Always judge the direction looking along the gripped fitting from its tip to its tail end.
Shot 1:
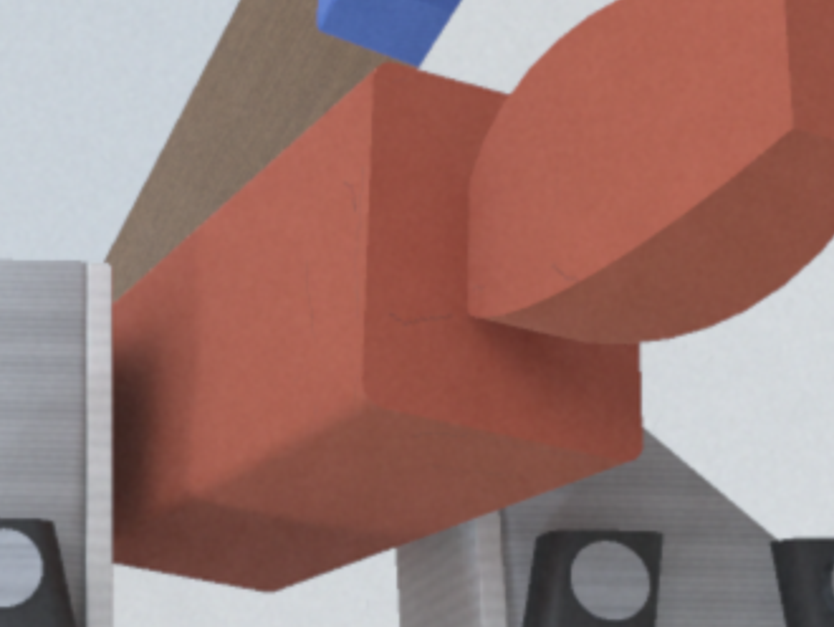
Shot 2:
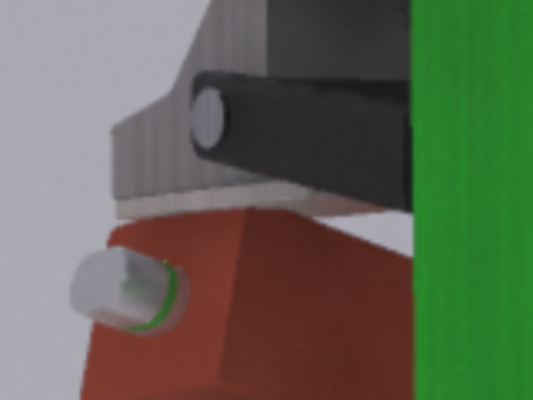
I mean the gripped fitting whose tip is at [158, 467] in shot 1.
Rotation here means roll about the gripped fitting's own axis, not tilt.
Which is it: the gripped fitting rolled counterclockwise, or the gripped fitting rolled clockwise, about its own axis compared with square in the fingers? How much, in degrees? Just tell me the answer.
counterclockwise, 6°
